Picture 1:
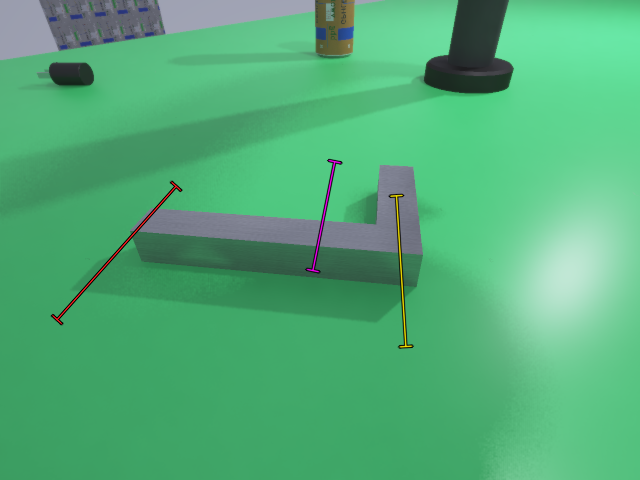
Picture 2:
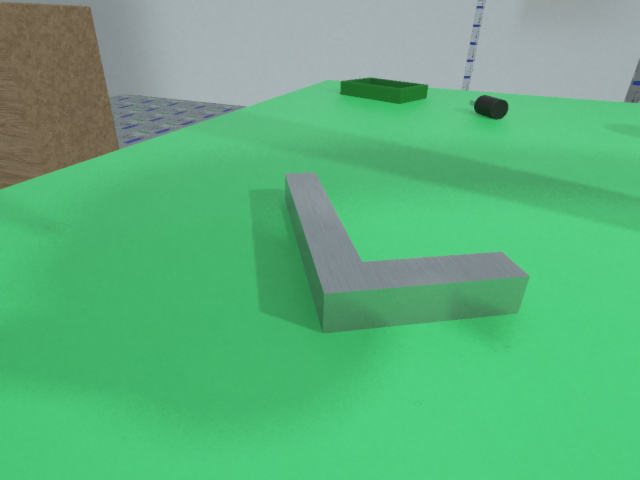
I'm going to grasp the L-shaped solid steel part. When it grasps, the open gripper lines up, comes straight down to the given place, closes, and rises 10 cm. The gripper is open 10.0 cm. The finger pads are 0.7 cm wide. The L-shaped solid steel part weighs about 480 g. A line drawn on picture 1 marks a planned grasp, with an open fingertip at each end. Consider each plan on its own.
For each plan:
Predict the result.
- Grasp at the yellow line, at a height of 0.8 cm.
A finger hits the L-shaped solid steel part on the way in.
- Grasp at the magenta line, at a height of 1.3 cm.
It's held firmly, and lifts cleanly.
